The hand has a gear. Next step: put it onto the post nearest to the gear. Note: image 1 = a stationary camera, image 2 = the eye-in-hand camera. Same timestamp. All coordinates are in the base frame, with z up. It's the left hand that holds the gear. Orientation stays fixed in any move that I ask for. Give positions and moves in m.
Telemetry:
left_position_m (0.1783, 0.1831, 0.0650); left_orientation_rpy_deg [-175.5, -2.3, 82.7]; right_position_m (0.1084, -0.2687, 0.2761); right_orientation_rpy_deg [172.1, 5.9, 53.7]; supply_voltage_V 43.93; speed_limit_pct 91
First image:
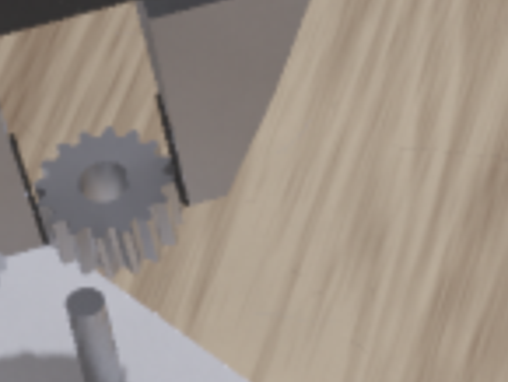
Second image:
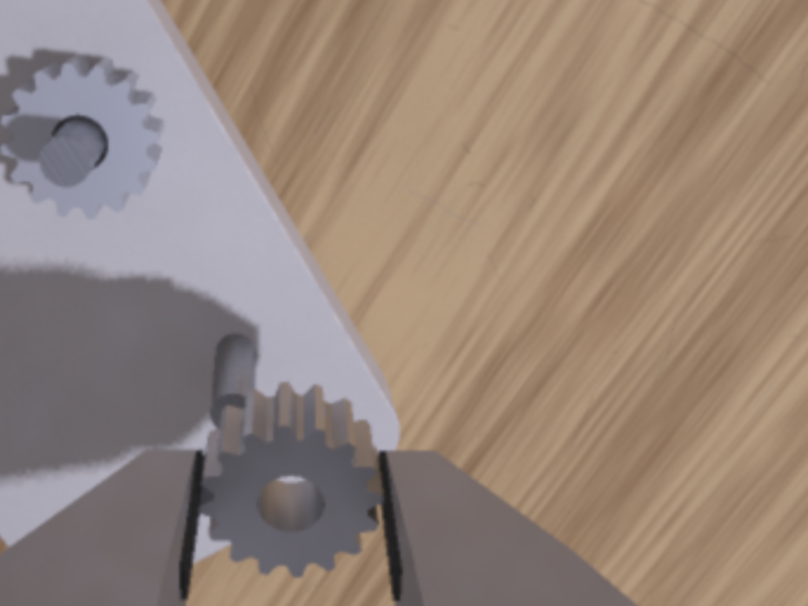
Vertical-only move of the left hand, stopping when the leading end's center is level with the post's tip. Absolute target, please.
(0.1783, 0.1831, 0.0476)
